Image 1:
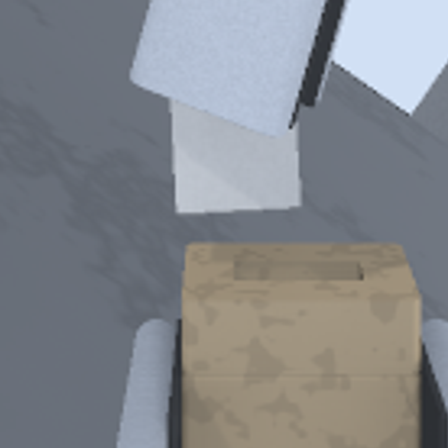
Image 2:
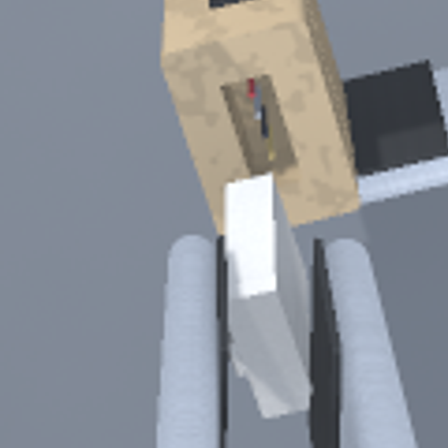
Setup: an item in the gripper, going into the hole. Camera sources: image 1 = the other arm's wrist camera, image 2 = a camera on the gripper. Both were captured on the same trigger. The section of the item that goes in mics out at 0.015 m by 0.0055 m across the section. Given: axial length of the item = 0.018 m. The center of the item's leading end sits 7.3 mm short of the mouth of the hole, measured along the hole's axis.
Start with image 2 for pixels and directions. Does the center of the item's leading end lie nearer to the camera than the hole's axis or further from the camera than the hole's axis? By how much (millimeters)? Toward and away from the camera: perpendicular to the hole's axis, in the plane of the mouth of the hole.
further, 7 mm
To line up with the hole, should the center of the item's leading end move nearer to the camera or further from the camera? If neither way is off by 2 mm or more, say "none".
nearer
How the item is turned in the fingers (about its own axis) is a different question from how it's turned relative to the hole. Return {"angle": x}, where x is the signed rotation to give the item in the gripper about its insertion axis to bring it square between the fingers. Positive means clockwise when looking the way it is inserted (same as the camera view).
{"angle": 18}
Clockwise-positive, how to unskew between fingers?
+18°
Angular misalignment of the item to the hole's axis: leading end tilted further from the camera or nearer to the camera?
nearer
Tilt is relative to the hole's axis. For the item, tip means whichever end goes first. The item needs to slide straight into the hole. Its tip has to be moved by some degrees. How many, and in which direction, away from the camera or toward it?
4 degrees, away from the camera.
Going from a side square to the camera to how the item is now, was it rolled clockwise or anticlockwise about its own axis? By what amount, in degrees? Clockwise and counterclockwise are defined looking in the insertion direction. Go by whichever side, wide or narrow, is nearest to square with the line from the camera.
anticlockwise, 15°
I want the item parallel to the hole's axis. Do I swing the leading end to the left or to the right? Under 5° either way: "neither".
neither
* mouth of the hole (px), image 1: [297, 270]
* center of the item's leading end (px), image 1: [238, 205]
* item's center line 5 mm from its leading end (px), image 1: [236, 164]
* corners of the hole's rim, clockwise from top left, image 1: [233, 260], [359, 260], [364, 280], [233, 280]
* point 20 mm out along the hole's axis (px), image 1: [297, 106]
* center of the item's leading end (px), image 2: [266, 227]
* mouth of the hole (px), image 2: [262, 133]
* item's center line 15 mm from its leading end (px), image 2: [269, 330]
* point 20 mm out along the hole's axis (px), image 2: [268, 250]
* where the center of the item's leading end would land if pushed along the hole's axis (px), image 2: [264, 185]
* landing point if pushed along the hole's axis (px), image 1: [238, 264]
